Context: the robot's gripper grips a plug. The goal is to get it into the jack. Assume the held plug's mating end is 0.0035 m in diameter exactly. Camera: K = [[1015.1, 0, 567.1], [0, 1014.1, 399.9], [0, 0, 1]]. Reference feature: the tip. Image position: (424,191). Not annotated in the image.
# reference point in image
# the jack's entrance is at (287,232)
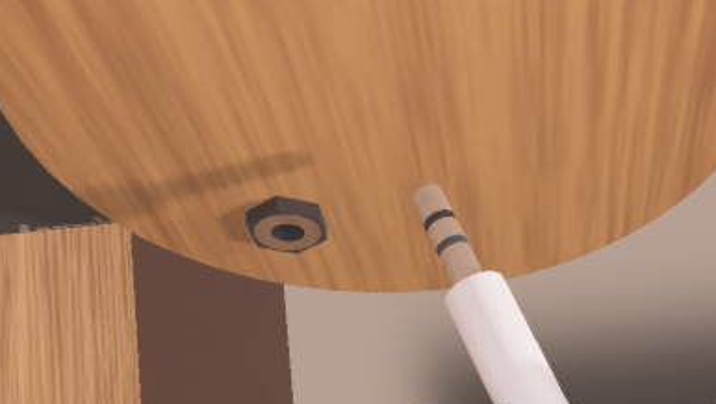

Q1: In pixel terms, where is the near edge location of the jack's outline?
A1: (286,223)
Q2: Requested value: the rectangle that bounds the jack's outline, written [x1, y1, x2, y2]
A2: [270, 223, 304, 241]
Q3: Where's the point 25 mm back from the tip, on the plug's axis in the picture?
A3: (517,377)
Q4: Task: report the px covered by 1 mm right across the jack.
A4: 8.3
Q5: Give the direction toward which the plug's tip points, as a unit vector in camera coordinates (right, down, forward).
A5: [-0.43, -0.83, 0.36]
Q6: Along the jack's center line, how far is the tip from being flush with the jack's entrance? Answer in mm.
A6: 5.9 mm
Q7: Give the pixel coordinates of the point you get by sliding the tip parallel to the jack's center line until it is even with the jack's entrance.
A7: (420,147)
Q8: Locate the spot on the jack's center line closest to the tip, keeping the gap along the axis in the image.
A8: (288,274)
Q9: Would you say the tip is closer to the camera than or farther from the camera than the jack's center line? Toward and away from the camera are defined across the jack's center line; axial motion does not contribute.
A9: closer
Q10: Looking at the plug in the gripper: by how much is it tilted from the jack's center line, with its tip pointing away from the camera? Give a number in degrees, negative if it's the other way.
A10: 3
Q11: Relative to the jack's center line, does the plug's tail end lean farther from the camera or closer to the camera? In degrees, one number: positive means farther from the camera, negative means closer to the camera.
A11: -3
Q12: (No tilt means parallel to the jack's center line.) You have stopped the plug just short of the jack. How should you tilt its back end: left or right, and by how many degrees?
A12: Left, 18°
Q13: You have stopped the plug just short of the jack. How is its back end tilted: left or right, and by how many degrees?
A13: Right, 18°
